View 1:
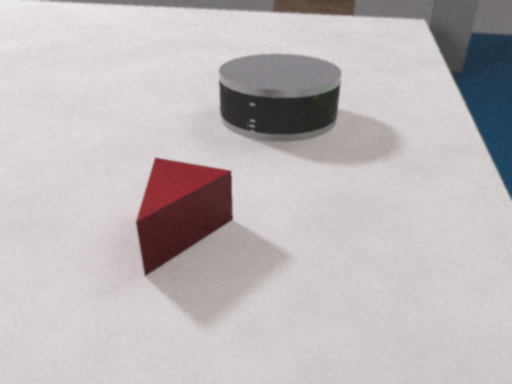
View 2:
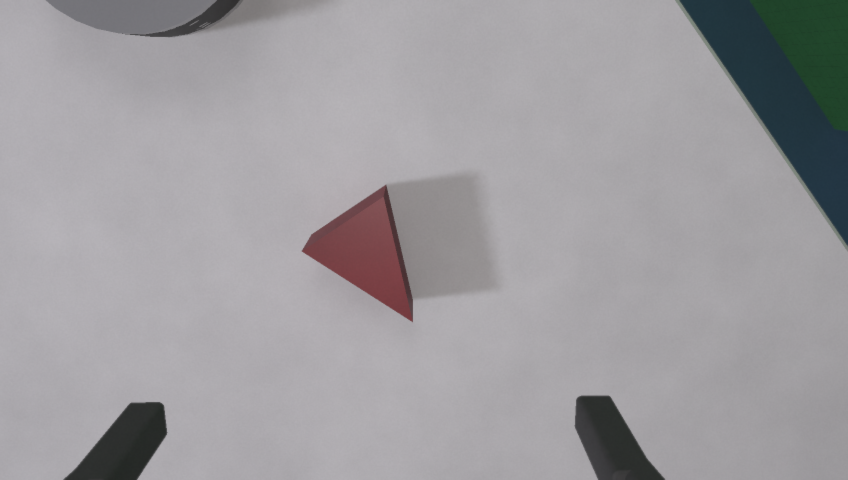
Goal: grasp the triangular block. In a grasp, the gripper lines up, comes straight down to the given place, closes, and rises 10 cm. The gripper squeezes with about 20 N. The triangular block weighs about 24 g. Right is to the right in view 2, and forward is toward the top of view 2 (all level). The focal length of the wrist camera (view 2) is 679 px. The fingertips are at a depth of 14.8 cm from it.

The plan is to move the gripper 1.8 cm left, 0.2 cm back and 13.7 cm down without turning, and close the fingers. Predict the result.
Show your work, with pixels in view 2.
Open fingertips: [240, 255] and [456, 252]
Their height above the table: 1.5 cm
Way in: clear.
The fingers overlap it by 1.2 cm from their tips.
Width at the pads: 2.9 cm
Once gripped, the pads press on it about 20° from head-on.
Weight: about 24 g
Center of mass: [368, 248], 0.5 cm horizontally from the middle of where it's gripped
The pads can hold that.
Answer: It's held firmly, and lifts cleanly.

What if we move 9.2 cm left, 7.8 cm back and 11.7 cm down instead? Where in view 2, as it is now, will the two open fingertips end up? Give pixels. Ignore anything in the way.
[58, 447] and [276, 444]

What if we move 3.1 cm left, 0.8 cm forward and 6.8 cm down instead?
[139, 286] and [425, 282]

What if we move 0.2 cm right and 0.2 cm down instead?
[179, 415] and [582, 409]

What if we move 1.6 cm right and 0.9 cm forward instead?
[235, 381] and [649, 375]

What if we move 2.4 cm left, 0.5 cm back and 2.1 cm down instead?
[100, 395] and [458, 390]
